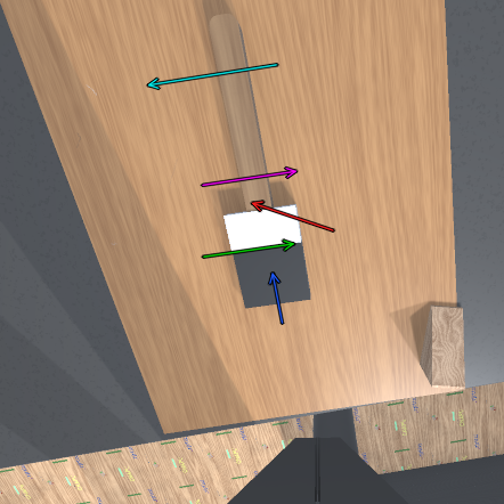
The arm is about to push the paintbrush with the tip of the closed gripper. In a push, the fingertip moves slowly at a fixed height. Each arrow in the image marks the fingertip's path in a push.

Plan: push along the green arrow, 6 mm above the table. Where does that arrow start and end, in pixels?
From (203, 256) to (293, 243)

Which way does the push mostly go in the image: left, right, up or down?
right

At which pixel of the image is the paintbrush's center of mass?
(260, 208)

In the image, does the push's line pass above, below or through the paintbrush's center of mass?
Below it

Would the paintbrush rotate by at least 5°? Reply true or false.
true
